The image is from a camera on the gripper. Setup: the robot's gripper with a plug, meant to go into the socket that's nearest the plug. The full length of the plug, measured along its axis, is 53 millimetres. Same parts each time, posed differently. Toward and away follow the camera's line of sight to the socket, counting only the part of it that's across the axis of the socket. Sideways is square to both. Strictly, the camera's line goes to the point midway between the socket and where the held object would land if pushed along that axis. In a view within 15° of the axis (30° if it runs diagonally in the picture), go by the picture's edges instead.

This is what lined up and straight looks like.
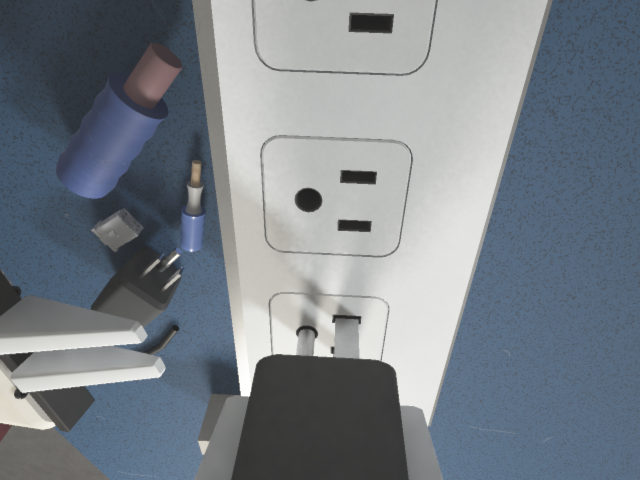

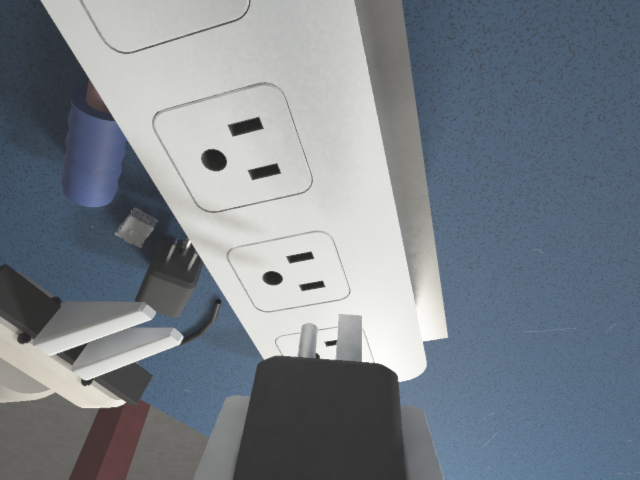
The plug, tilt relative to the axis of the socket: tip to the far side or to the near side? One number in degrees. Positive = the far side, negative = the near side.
0
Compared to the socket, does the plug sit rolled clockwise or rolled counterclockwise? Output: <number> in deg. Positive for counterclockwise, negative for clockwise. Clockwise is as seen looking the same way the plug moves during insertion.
-17
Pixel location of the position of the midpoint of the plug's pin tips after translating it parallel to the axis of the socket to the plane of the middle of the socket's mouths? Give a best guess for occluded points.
[330, 282]
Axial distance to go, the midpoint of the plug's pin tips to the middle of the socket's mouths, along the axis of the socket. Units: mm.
18 mm

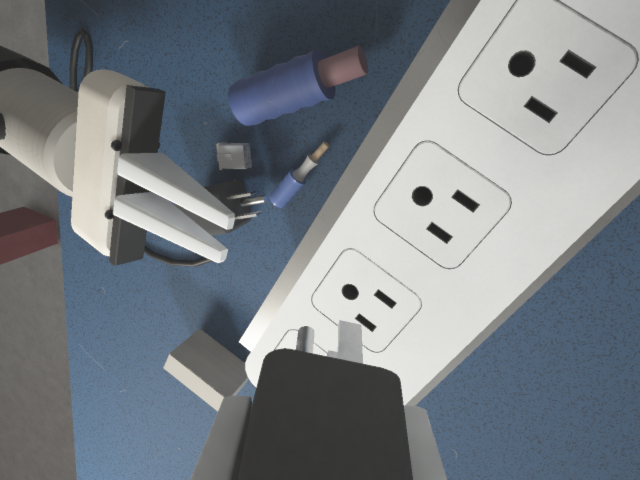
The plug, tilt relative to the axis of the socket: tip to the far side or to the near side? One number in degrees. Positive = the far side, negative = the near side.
-3
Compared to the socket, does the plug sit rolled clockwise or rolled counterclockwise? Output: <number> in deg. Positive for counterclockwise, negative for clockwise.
+14
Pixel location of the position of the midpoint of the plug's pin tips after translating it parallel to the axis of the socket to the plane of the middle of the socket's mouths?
[359, 287]
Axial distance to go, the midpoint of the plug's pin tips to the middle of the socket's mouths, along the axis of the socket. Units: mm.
32 mm

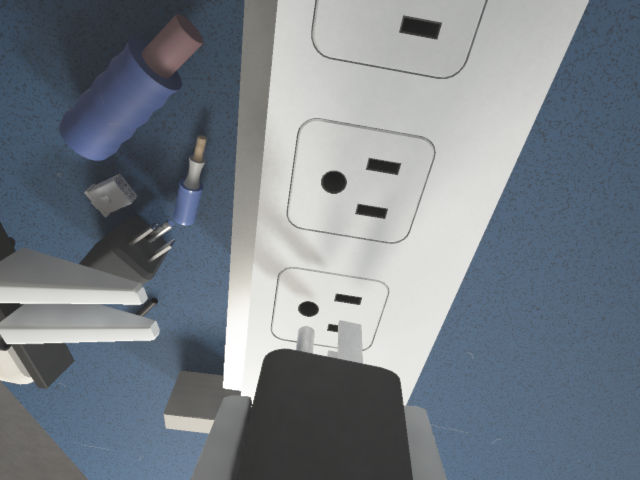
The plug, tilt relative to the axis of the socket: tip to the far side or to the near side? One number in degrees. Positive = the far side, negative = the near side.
0
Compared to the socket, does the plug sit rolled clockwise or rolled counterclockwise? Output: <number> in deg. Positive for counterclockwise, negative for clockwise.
-4
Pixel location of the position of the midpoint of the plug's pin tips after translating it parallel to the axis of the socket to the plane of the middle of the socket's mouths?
[327, 311]
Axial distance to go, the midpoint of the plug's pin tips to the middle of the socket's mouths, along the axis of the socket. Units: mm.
10 mm

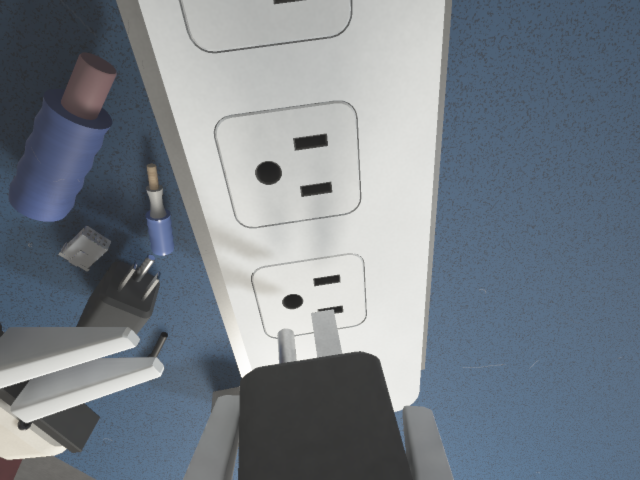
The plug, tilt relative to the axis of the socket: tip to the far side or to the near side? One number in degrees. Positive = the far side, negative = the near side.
-4
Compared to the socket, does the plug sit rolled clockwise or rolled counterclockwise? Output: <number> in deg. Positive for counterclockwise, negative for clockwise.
0
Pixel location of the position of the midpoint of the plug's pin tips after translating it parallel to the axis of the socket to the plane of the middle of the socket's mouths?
[302, 302]
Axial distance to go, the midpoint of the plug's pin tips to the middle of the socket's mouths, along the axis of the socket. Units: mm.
11 mm

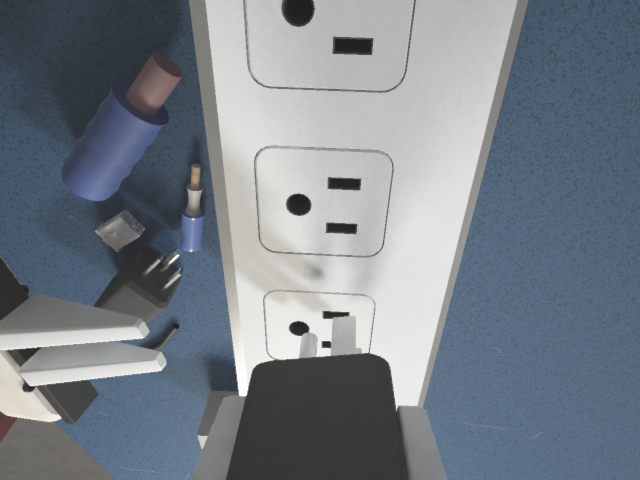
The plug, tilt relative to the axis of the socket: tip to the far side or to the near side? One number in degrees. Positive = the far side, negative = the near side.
0
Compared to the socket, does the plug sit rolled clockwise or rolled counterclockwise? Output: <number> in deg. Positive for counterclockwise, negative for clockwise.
+12
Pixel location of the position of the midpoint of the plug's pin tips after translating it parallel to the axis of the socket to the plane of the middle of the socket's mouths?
[330, 318]
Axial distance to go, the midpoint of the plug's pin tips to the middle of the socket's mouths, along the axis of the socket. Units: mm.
7 mm
